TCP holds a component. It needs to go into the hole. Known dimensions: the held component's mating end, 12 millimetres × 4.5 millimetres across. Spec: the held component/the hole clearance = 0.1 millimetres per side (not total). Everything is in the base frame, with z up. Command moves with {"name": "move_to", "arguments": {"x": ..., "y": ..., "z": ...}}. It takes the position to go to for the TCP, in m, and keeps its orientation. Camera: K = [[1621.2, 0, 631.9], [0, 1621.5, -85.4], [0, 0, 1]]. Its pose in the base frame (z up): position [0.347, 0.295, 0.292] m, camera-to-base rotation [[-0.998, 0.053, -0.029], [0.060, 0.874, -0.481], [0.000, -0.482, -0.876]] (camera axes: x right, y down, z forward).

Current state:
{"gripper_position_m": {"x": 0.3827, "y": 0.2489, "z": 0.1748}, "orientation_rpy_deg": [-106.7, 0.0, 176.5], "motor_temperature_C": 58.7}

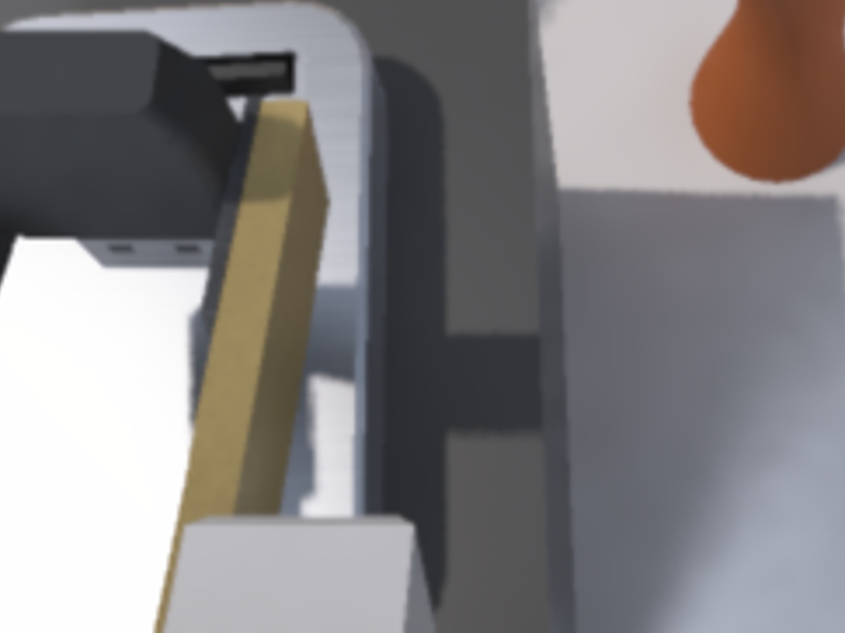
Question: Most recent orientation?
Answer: [-106.7, 0.0, 176.5]
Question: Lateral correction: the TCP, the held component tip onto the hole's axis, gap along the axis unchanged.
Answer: {"name": "move_to", "arguments": {"x": 0.3827, "y": 0.2269, "z": 0.1748}}
